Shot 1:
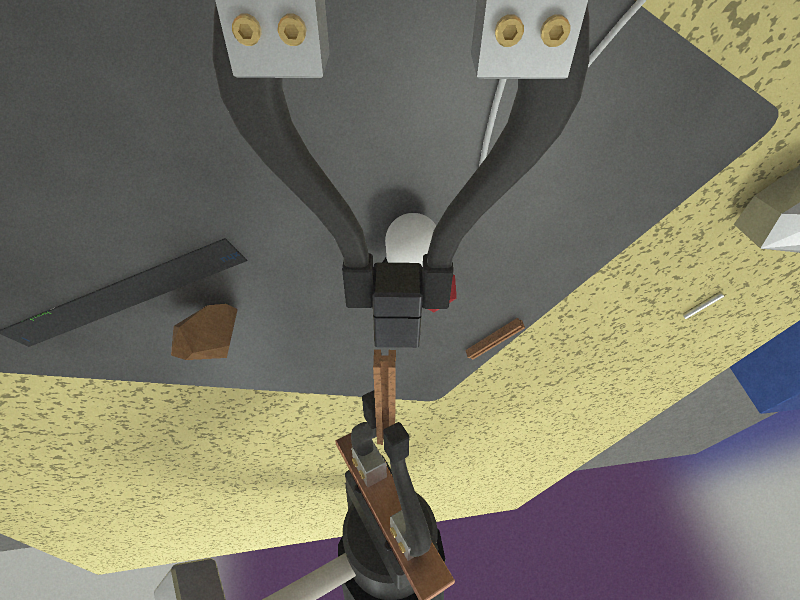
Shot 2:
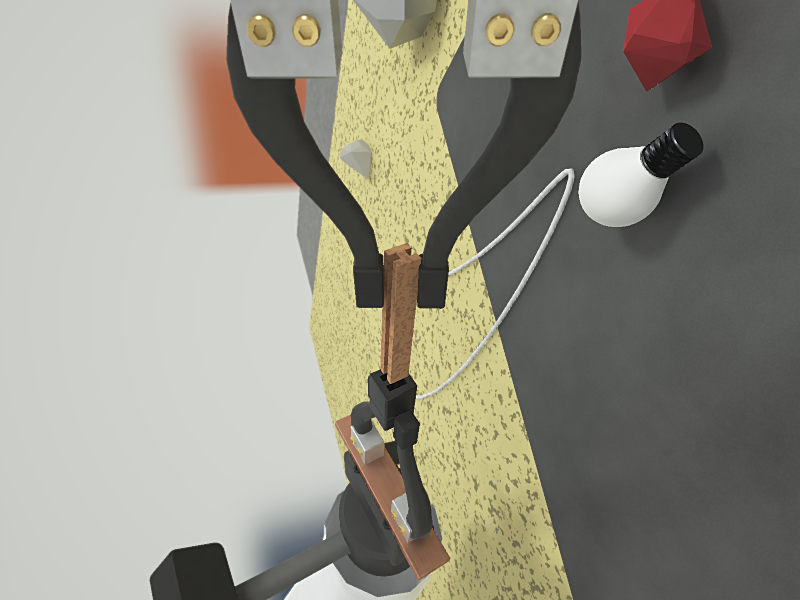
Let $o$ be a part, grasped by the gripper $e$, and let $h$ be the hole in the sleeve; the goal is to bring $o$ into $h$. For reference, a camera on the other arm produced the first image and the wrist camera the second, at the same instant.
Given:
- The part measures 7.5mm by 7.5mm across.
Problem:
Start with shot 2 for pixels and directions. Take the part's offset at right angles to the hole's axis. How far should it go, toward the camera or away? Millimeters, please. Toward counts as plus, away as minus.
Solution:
-4.8 mm
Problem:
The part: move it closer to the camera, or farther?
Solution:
Farther
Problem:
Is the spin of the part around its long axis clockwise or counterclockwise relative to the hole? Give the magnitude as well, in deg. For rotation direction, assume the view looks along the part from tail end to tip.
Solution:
0 degrees
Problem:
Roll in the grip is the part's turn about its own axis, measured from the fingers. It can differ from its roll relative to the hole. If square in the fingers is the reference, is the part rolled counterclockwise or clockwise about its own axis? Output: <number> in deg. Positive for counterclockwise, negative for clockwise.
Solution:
31
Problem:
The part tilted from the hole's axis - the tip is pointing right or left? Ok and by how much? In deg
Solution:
0 degrees
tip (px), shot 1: (384, 358)
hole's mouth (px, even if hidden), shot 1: (397, 330)
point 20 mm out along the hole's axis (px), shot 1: (396, 367)
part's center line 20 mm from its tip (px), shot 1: (385, 390)
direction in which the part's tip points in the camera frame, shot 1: [0.00, -0.67, -0.74]
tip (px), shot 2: (394, 372)
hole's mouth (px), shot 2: (393, 379)
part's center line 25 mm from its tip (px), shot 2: (397, 327)
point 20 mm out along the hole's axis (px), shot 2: (395, 347)
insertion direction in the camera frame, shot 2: [-0.04, 0.68, 0.73]
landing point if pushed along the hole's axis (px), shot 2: (393, 390)
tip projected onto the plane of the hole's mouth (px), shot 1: (384, 336)
